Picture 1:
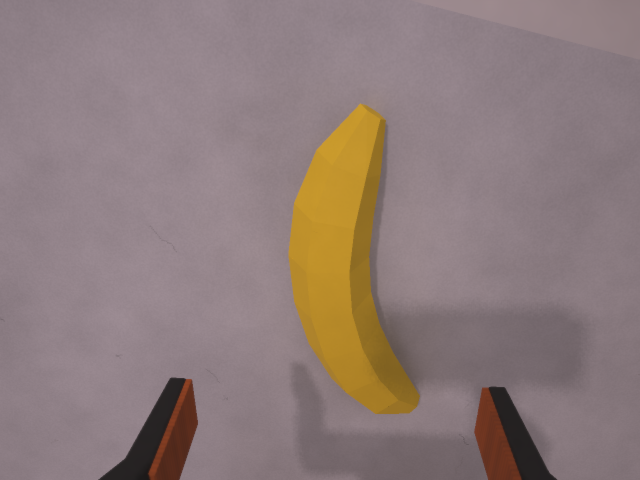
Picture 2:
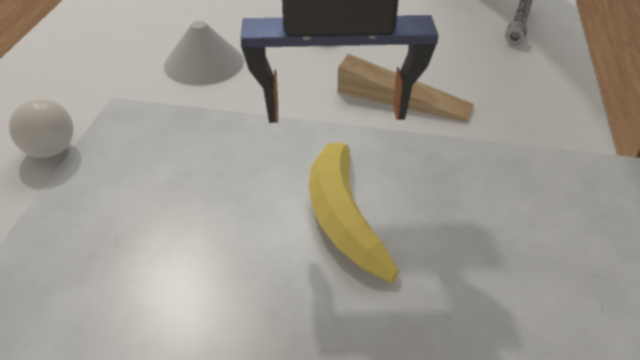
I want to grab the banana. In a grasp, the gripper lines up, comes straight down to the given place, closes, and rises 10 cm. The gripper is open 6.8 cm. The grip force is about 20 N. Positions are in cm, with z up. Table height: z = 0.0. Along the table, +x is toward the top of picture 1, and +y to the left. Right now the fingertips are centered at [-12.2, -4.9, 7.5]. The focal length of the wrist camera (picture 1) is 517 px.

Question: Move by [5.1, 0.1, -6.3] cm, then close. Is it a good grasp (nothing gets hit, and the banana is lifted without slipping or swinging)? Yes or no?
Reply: No

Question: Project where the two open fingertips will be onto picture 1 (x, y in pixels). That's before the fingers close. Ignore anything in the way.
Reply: [226, 129] and [448, 131]

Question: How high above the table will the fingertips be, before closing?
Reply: 1.2 cm

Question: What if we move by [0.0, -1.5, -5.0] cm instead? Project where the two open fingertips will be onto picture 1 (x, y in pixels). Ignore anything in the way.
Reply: [281, 293] and [489, 297]

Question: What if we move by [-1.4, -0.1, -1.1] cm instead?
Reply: [214, 411] and [464, 418]

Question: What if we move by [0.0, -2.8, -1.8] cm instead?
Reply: [313, 356] and [566, 362]

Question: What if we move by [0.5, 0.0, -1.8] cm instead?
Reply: [210, 341] and [464, 348]

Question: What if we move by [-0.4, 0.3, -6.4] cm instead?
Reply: [235, 280] and [426, 284]

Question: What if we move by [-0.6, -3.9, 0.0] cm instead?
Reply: [356, 425] and [638, 434]

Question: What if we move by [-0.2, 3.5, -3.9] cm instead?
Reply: [116, 314] and [332, 319]

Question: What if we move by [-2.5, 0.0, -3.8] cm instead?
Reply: [233, 376] and [440, 382]
